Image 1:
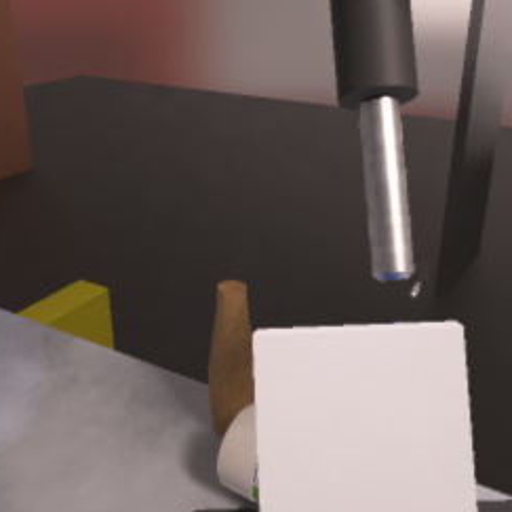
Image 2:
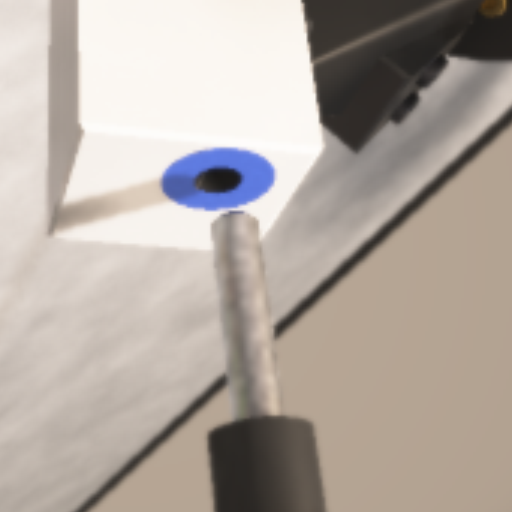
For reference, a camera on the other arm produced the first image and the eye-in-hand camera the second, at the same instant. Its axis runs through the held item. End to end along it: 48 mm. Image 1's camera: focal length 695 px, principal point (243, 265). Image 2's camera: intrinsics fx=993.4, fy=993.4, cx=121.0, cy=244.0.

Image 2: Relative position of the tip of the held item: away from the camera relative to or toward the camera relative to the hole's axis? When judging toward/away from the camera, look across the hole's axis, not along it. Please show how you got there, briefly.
Image 2: tip at (233, 218), hole at (218, 180)
Image 1: tip at (393, 279), hole at (383, 325)
Let g be the gap along the axis, d the offset away from image 2's camera, and s the offset to the right in image 2
s ≈ 1.0 mm
In image 2 it looks 3.3 mm out along the axis: 0.85 g + 0.53 d = 3.3
In image 1 it looks 1.2 mm across the axis (right is positive): -0.88 d + 0.48 s = 1.2
Solving: g = 4.4 mm, d = -0.8 mm
=> Toward
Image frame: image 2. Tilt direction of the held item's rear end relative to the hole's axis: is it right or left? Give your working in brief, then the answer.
Tip at (233, 218)
20 mm back along its center line: (263, 458)
If it were straight, that would be at (255, 456)
The difference has a component of 7.7 px right
At about 13.81 px/mm, that's 7.7 / 13.81 = 0.6 mm
Its rear end leans asin(0.6 / 20) = 2° that way, so its tip points left
=> Right
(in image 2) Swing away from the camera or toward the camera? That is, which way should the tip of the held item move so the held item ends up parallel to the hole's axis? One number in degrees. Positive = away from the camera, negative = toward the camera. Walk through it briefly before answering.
Tip at (233, 218)
20 mm back along its center line: (263, 458)
If it were straight, that would be at (255, 456)
The difference has a component of 3.2 px away from the camera
At about 3.98 px/mm, that's 3.2 / 3.98 = 0.8 mm
Its rear end leans asin(0.8 / 20) = 2° that way, so its tip points toward the camera
=> 2
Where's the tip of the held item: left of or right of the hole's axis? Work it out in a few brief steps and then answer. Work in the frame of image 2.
Tip at (233, 218), hole at (218, 180)
Gap along the axis ≈ 4.4 mm
Pushed straight in, it lands at (229, 173)
Its miss has a component of 11.8 px right
Scale that way ≈ 11.85 px/mm
Offset = 11.8 / 11.85 = 1.0 mm
=> Right
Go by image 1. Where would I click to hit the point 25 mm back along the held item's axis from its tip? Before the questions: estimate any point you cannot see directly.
(372, 30)
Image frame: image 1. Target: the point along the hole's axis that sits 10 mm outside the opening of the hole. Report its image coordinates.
(377, 224)
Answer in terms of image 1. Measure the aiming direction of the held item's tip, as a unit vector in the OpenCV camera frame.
[0.07, 0.99, -0.07]
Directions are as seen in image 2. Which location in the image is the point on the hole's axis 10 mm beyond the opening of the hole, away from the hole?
(227, 285)
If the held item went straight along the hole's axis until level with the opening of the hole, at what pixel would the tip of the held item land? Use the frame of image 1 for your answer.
(396, 325)
